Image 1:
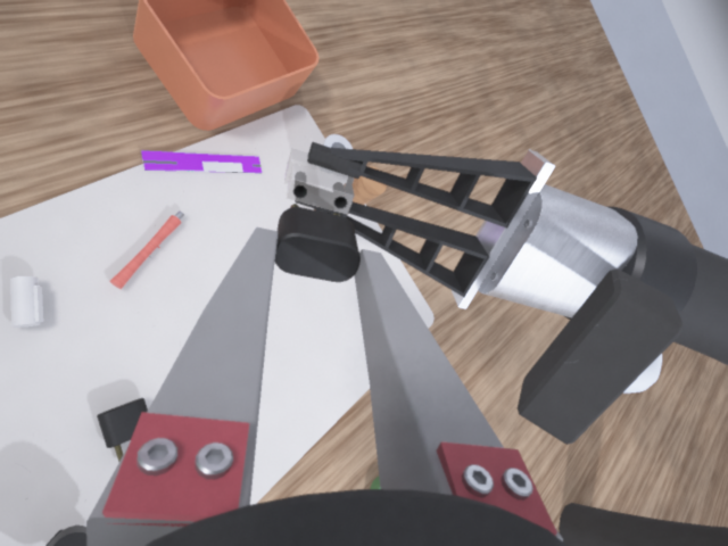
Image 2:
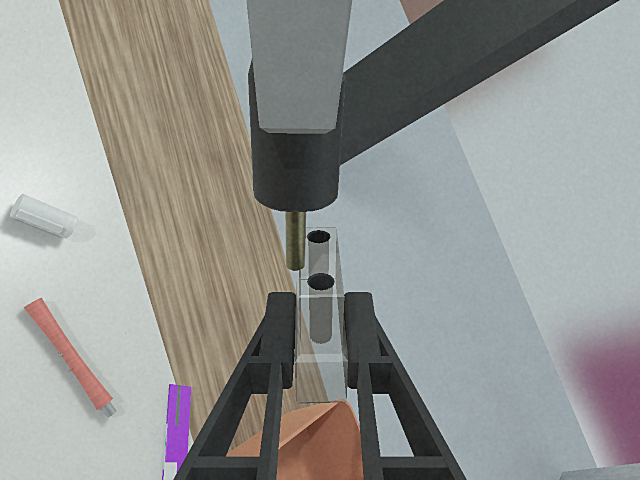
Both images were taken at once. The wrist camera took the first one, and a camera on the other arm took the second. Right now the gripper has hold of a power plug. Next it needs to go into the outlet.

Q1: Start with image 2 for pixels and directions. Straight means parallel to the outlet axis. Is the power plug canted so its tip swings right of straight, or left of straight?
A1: Left
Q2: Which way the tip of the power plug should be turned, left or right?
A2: It should be turned to the right.
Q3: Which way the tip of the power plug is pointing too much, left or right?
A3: It points too much to the left.
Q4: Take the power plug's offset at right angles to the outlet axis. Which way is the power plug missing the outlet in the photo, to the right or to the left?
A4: It's missing it to the left.
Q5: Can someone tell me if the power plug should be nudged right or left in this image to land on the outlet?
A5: It should be nudged right.
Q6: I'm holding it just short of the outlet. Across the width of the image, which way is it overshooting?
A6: To the left.
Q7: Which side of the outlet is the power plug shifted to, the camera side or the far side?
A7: The far side, 1 mm.
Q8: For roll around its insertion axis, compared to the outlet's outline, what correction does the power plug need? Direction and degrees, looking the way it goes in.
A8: Clockwise 2°
